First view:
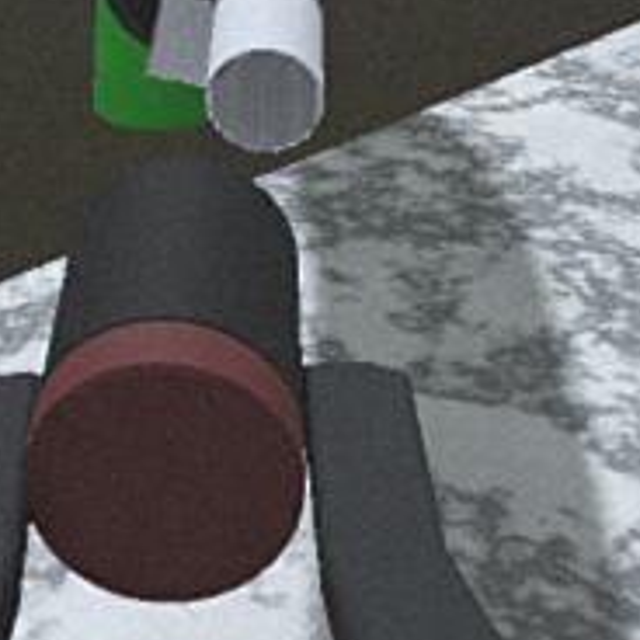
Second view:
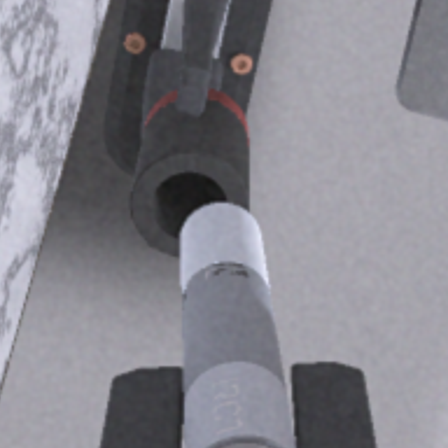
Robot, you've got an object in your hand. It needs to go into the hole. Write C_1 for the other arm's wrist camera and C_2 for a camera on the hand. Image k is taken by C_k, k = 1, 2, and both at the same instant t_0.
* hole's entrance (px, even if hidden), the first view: (184, 258)
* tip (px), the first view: (264, 103)
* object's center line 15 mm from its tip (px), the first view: (267, 21)
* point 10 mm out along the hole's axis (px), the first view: (190, 191)
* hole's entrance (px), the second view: (189, 206)
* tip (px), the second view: (220, 237)
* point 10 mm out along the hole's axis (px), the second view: (186, 241)
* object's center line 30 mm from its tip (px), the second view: (234, 386)
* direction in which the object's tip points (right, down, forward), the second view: [-0.06, -0.26, 0.96]
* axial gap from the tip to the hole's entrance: 18.3 mm
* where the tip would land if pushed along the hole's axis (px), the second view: (223, 173)
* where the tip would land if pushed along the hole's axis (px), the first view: (263, 214)

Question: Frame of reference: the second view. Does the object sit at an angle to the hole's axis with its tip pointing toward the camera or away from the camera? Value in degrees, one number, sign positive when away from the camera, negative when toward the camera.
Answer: 0.5

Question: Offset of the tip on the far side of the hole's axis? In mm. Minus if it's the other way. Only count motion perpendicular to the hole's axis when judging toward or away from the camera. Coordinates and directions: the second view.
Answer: -5.7

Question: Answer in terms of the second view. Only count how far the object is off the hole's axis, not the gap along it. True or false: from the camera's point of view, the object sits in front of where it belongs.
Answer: True

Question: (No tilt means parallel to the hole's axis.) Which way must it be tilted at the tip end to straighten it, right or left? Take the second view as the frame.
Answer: right

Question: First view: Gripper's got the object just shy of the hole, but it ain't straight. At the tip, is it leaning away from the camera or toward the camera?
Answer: Away

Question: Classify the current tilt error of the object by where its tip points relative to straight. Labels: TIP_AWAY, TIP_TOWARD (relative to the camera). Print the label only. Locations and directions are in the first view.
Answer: TIP_AWAY
